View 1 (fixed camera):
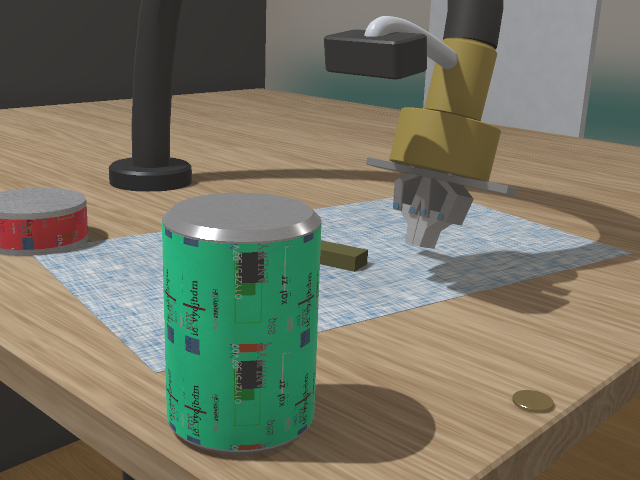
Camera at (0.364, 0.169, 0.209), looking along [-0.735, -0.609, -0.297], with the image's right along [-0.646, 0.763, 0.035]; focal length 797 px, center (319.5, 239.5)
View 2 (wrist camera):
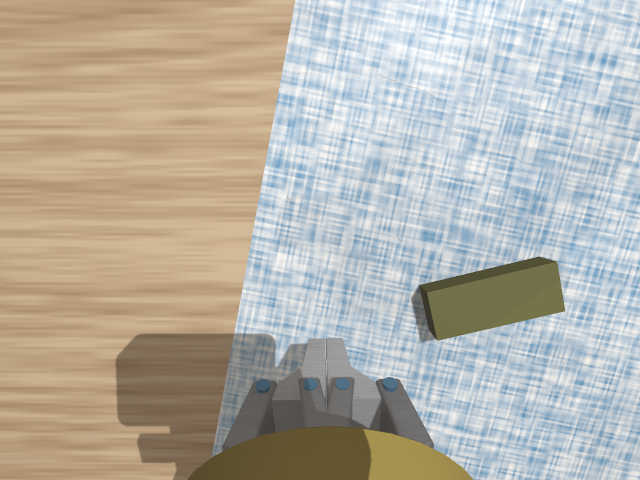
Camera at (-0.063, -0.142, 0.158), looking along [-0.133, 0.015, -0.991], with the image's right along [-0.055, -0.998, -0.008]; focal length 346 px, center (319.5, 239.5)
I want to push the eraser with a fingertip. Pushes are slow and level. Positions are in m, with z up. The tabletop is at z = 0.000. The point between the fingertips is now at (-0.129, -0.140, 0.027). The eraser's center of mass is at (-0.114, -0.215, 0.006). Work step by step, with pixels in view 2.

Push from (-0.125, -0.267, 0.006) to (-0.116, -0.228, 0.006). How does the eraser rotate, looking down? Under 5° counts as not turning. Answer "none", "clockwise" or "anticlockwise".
Center of mass: (489, 297)
Path: (603, 316) to (517, 302)
The line of the push goes through the center of mass.
That leaves almost no lever to turn it.
Answer: none
